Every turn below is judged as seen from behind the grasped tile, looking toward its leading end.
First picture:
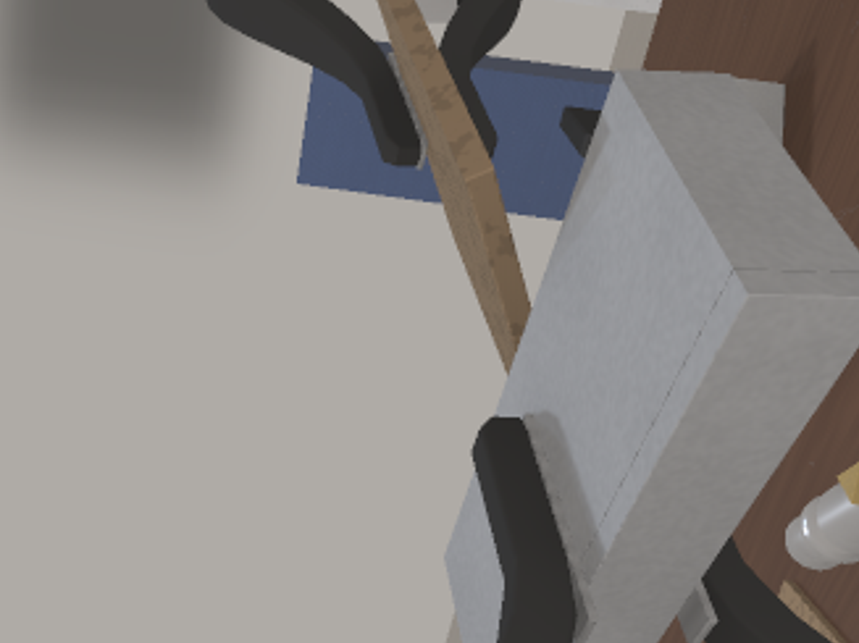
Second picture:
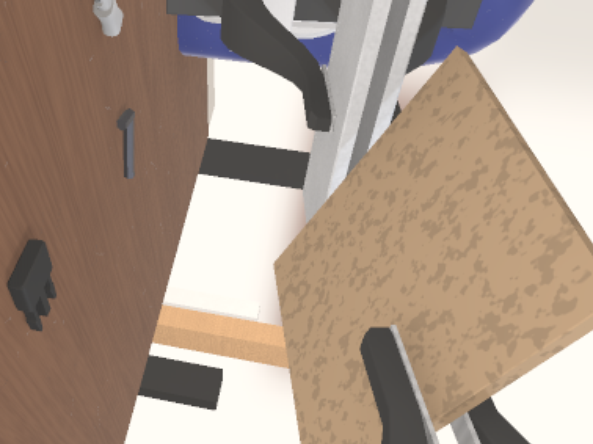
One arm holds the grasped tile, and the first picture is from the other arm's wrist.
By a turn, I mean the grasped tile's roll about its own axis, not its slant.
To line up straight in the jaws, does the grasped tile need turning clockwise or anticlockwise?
anticlockwise
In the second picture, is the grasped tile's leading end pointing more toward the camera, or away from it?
away
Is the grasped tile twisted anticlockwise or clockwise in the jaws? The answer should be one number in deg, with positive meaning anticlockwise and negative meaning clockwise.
-27
